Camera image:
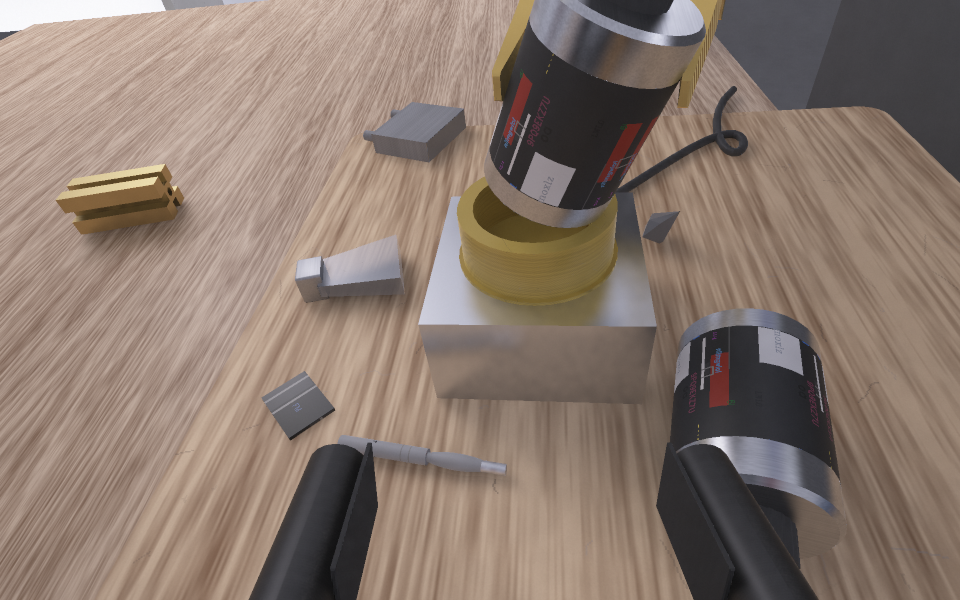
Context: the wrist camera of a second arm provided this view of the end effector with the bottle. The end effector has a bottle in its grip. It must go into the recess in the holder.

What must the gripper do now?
Swing the bottle's upper end 20° left and 7° to the far side, pivoting on its leading end. Move the bottle 4.0 mm left and 2.7 mm to the far side. Then guide it straight in.
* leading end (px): (544, 184)
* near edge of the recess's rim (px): (536, 242)
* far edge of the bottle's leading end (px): (546, 149)
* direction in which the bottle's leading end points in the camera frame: [-0.24, 0.60, 0.76]
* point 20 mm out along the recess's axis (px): (534, 162)
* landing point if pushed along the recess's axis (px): (545, 206)
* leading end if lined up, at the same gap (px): (535, 181)
